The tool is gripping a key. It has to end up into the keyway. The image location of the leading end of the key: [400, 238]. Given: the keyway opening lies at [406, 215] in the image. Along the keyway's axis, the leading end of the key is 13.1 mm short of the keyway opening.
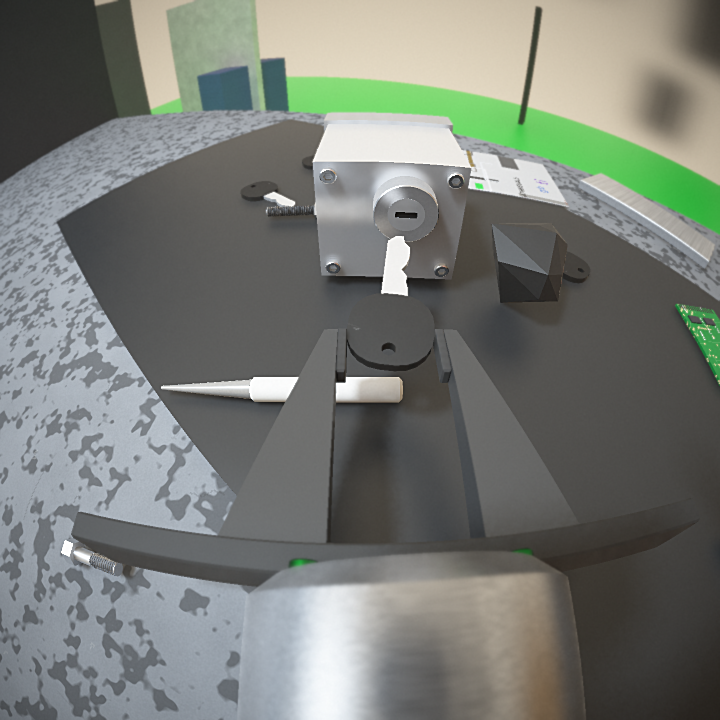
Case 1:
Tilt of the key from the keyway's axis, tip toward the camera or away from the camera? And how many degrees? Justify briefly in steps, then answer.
Tip at [400, 238]
50 mm back along its center line: [387, 365]
If it were straight, that would be at [408, 347]
The difference has a component of 18.2 px away from the camera
At about 2.53 px/mm, that's 18.2 / 2.53 = 7.2 mm
Its back end leans asin(7.2 / 50) = 8° that way, so its tip points toward the camera
Final answer: toward, 8°
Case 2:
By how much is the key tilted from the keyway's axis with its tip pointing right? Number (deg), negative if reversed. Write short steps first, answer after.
Tip at [400, 238]
50 mm back along its center line: [387, 365]
If it were straight, that would be at [408, 347]
The difference has a component of 23.4 px left
At about 3.91 px/mm, that's 23.4 / 3.91 = 6.0 mm
Its back end leans asin(6.0 / 50) = 7° that way, so its tip points right
Final answer: 7
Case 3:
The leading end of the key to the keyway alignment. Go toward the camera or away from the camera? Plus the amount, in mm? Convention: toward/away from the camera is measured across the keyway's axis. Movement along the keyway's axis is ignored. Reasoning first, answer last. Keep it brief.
Tip at [400, 238], keyway at [406, 215]
Gap along the axis ≈ 13.1 mm
Pushed straight in, it lands at [398, 219]
Its miss has a component of 4.1 px away from the camera
Scale that way ≈ 2.33 px/mm
Offset = 4.1 / 2.33 = 1.8 mm
Final answer: toward, 1.8 mm
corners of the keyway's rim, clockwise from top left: [395, 211], [417, 212], [417, 218], [395, 217]
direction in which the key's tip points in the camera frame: [0.13, -0.86, 0.50]
